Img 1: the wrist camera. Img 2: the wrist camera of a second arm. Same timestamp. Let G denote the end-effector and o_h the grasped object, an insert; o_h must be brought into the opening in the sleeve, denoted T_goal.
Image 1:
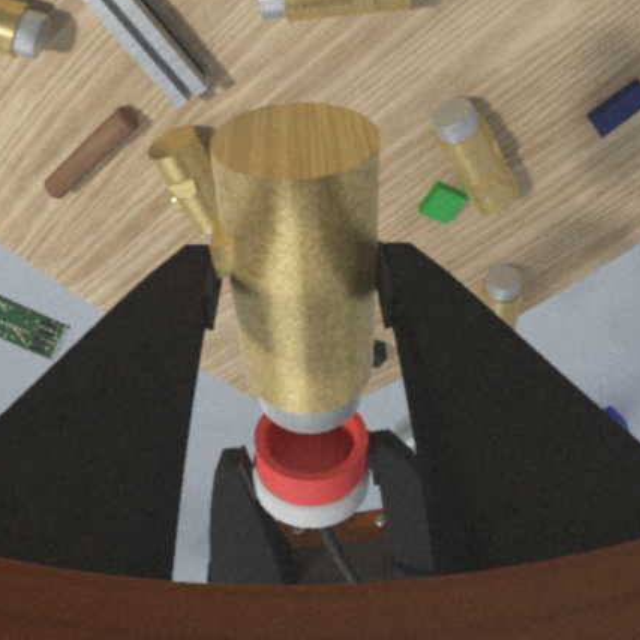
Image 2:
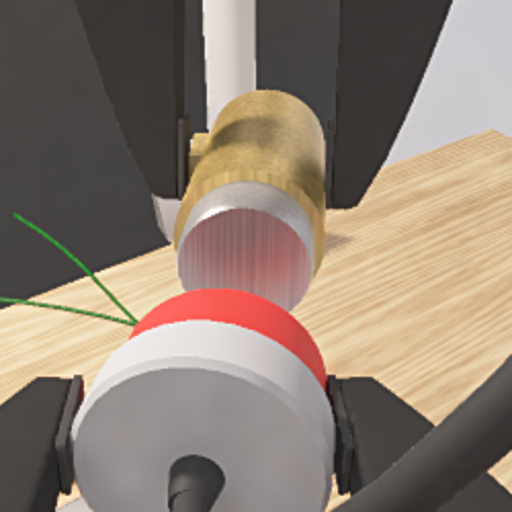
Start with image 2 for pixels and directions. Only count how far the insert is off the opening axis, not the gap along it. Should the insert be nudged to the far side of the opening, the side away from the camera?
Yes

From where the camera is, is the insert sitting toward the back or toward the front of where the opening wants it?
front

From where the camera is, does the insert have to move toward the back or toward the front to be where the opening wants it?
back

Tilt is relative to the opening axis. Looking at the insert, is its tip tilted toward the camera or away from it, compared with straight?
away

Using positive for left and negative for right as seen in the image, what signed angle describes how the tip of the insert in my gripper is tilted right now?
-2.7°

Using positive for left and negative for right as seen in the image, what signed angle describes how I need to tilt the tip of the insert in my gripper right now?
2.7°
